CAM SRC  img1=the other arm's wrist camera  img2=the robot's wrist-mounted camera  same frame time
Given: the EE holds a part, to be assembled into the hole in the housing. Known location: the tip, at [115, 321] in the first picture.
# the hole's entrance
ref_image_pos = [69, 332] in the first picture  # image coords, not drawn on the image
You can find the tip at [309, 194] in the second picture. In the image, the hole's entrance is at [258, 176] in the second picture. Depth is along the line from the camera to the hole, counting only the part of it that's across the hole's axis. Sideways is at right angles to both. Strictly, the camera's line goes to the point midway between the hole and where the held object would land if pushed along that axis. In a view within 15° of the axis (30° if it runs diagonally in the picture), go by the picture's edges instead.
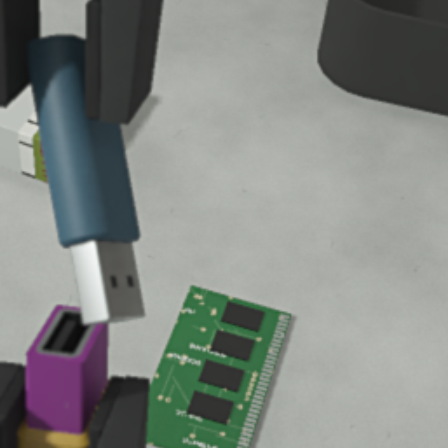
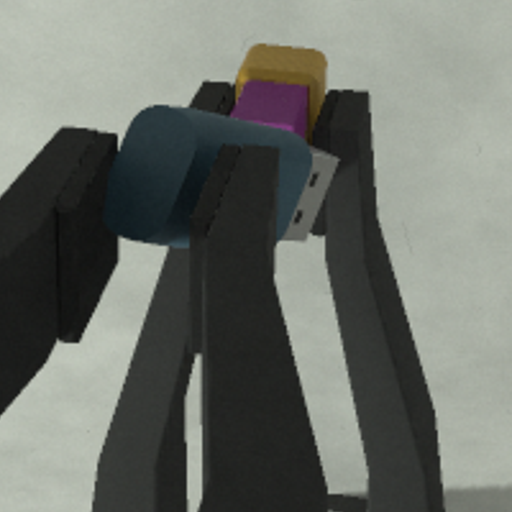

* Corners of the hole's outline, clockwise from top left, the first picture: [64, 310], [95, 315], [74, 355], [40, 350]
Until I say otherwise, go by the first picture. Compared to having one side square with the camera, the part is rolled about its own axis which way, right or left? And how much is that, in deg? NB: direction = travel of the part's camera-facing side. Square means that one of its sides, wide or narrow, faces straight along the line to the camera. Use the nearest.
Left, 28 deg
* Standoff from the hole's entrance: 3.2 mm
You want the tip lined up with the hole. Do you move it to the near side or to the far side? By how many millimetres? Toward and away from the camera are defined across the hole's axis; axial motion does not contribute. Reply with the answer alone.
Far side, 2.1 mm
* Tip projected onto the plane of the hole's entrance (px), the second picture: [312, 183]
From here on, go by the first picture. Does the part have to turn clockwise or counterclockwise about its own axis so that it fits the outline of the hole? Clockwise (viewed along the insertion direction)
Counterclockwise
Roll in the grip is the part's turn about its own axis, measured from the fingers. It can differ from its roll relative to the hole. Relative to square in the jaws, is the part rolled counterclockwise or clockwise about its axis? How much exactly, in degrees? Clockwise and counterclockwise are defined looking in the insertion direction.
Clockwise, 17 deg
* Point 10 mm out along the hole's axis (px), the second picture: [245, 211]
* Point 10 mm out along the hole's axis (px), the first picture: [69, 274]
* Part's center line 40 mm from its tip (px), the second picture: [158, 174]
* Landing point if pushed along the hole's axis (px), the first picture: [115, 339]
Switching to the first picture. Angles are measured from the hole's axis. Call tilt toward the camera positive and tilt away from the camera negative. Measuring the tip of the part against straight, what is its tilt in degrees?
+33°
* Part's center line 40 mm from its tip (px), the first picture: [69, 63]
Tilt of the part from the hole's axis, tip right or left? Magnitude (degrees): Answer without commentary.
Right, 11 deg
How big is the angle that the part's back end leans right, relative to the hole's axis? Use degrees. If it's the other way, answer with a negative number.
-11
